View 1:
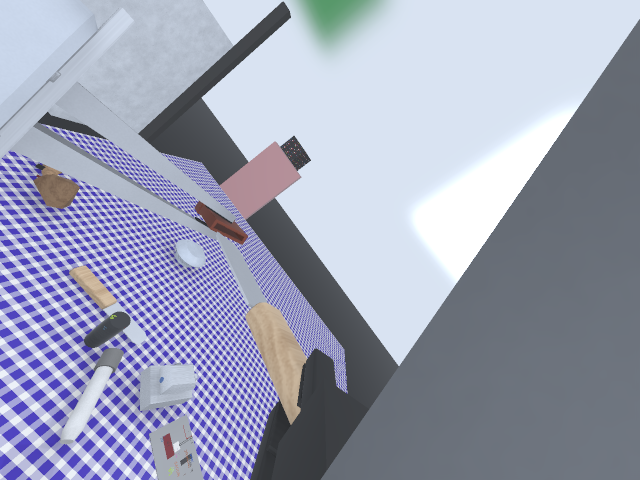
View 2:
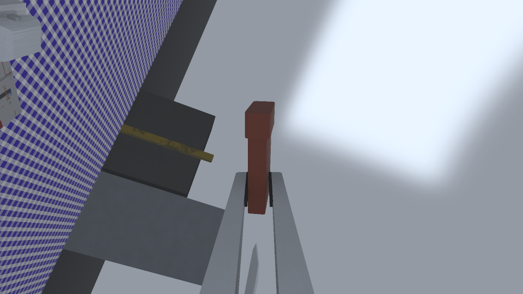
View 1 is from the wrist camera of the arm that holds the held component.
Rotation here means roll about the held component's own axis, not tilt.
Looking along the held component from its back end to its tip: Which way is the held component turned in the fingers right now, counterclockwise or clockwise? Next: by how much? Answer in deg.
Clockwise, 12°
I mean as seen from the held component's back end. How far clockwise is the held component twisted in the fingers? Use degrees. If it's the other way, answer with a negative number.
12
